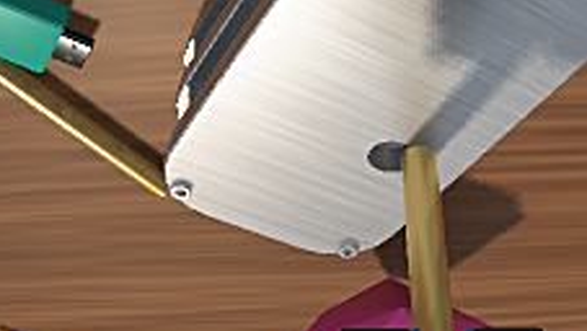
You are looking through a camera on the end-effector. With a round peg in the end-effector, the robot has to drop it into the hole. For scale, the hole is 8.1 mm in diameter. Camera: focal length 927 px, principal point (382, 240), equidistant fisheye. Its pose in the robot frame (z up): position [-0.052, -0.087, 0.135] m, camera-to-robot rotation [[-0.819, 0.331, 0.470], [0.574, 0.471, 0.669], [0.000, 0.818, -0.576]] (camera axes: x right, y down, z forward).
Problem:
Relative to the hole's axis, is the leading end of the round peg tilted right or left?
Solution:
Left
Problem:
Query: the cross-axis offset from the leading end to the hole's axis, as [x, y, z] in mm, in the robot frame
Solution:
[4.2, -1.8, 0.0]
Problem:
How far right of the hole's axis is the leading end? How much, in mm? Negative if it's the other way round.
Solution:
4
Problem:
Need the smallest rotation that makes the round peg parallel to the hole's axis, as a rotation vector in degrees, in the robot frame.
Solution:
[-1, 4, 0]
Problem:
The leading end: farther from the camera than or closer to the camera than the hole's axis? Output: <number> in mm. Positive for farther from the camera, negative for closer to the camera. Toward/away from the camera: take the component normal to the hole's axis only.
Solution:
-1
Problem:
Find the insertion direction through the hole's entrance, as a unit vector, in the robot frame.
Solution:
[0.00, 0.00, -1.00]
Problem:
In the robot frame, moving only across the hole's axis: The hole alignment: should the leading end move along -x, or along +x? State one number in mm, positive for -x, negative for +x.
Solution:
-4
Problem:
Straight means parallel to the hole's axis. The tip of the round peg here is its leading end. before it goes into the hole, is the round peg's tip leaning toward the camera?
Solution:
no
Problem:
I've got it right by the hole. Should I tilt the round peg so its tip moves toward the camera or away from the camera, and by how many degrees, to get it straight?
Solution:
Tip toward the camera, 3°
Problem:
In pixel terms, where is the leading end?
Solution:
(418, 154)
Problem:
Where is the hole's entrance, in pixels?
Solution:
(391, 157)
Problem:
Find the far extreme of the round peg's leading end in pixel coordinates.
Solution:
(418, 163)
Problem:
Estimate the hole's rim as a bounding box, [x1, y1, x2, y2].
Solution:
[367, 141, 415, 172]
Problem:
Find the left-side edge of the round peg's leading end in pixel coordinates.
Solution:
(404, 155)
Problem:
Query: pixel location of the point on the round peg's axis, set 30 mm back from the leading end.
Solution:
(431, 303)
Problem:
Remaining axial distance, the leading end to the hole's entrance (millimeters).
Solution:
0 mm
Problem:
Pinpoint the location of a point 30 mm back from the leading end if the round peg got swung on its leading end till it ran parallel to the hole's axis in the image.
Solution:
(422, 309)
